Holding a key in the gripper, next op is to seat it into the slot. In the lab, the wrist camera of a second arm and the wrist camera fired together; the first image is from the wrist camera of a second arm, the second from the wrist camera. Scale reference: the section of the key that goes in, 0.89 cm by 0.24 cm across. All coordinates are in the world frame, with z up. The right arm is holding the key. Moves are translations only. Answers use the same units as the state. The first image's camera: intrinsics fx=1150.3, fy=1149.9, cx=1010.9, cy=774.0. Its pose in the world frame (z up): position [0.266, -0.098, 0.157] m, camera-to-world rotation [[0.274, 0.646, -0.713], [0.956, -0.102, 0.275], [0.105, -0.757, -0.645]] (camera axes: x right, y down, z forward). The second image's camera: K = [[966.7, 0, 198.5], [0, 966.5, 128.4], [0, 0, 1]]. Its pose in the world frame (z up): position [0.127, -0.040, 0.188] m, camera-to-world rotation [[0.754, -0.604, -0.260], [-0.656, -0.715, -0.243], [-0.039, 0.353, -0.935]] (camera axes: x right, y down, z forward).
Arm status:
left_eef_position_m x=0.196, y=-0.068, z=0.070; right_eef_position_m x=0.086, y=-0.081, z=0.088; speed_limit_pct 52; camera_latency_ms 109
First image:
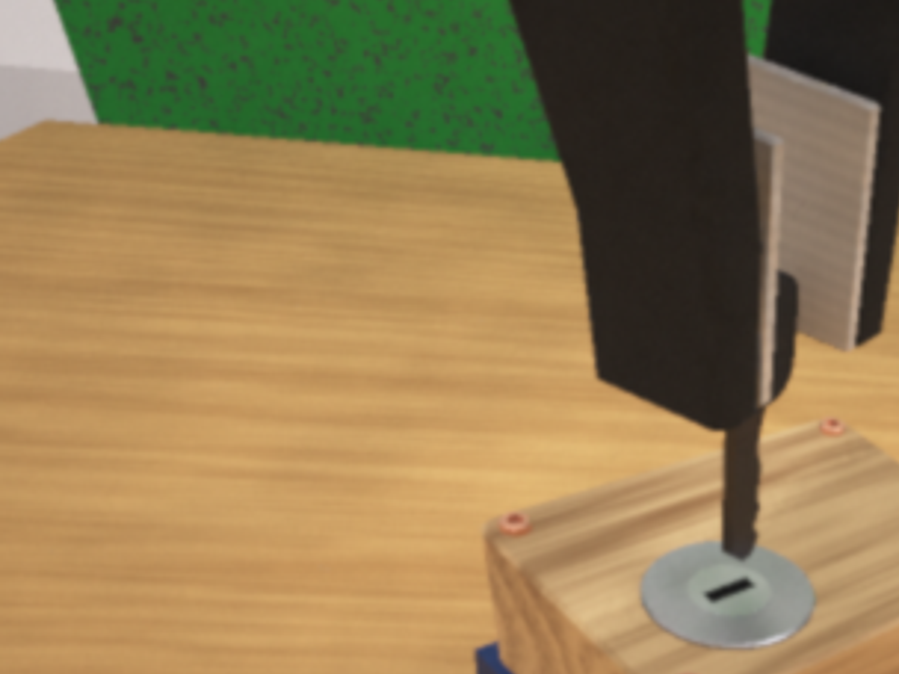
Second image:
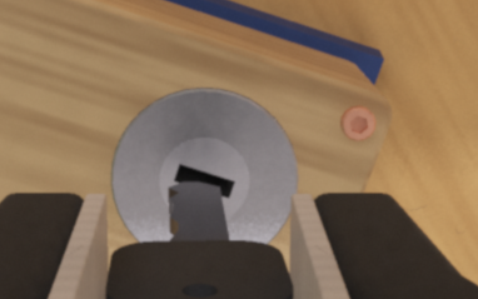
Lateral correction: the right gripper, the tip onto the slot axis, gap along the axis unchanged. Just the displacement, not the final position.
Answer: x=0.001, y=-0.002, z=0.000

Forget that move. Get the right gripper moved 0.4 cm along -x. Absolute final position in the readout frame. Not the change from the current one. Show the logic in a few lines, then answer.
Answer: Now at x=0.086, y=-0.081, z=0.088
Move by x=-0.004, y=0.000, z=0.000
x: 0.086 - 0.004 = 0.082
y: -0.081 + 0.000 = -0.081
z: 0.088 + 0.000 = 0.088
Final answer: x=0.082, y=-0.081, z=0.088
